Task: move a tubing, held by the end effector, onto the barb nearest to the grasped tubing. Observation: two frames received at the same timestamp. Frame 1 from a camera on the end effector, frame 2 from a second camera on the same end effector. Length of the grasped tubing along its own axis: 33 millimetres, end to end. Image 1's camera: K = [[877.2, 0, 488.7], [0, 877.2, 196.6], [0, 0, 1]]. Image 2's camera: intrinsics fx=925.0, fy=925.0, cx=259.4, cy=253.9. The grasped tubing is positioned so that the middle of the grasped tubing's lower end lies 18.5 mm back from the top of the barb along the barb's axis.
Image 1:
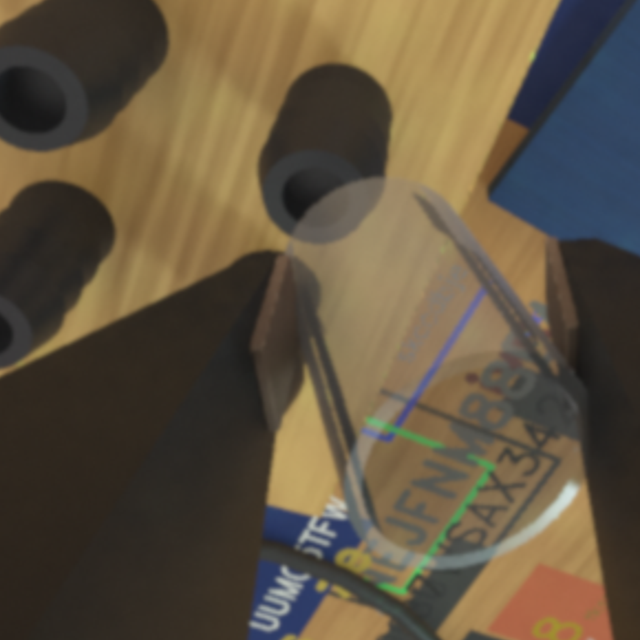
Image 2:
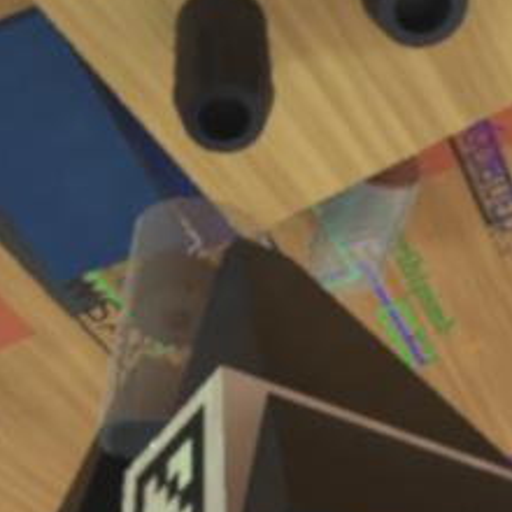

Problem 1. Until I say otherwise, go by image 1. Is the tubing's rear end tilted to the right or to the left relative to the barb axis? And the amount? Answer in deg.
Right, 15 degrees

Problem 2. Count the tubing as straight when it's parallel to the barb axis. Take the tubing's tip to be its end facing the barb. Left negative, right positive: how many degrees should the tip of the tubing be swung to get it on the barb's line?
15°

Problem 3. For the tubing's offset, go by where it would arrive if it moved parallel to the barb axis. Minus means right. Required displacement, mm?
8 mm

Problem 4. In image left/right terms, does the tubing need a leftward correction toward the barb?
Yes

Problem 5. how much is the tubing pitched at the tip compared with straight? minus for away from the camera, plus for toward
-6°

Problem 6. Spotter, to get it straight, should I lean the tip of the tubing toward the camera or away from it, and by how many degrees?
Toward the camera, 6°

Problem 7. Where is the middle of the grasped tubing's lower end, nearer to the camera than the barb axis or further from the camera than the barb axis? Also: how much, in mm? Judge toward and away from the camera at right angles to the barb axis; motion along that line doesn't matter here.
Nearer, 3 mm

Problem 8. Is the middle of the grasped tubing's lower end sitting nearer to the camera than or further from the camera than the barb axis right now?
Nearer
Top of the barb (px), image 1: (315, 198)
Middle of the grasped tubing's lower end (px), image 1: (377, 262)
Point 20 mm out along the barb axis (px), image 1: (293, 282)
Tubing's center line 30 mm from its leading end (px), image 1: (462, 437)
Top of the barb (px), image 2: (224, 119)
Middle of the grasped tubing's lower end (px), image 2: (202, 235)
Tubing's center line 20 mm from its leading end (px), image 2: (185, 355)
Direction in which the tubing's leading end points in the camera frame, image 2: [0.08, -0.84, 0.54]
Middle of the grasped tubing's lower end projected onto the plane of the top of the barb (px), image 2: (201, 161)
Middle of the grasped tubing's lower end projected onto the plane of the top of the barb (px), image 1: (385, 187)

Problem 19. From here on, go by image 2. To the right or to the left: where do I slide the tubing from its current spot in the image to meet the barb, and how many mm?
To the right, 4 mm
